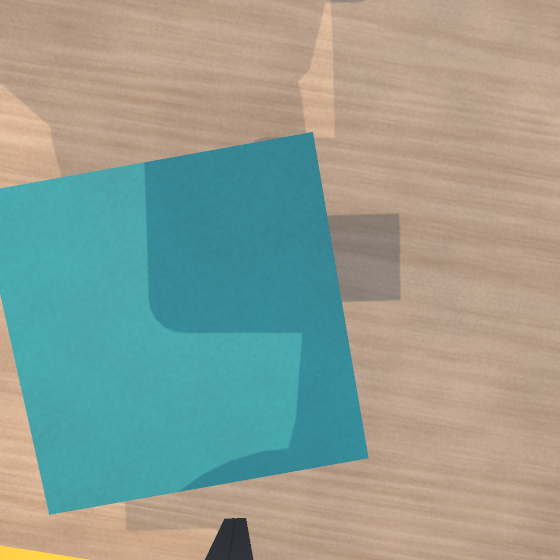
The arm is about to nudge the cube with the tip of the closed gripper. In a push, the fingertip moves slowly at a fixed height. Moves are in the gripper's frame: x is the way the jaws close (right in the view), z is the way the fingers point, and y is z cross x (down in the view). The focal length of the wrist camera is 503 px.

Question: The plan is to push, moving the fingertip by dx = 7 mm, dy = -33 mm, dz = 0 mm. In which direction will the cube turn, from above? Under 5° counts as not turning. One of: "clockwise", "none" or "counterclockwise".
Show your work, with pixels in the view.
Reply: The push goes from (236, 534) to (266, 379).
In the view, it goes mostly up.
The center of mass is at (201, 307). Projected to the push's height, it's at (198, 310).
The push's line passes right of the center of mass.
Pushing up, right of the center of mass, turns it counterclockwise.
Answer: counterclockwise
